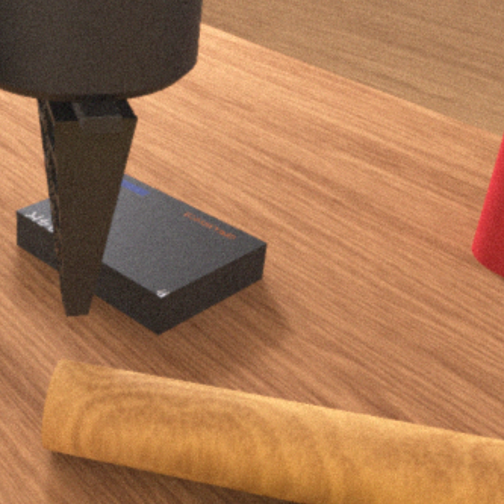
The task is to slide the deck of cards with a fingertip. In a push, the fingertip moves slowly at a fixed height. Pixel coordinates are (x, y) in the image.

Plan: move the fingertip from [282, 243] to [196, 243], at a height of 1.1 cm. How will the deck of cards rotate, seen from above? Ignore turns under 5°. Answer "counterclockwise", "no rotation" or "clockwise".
clockwise
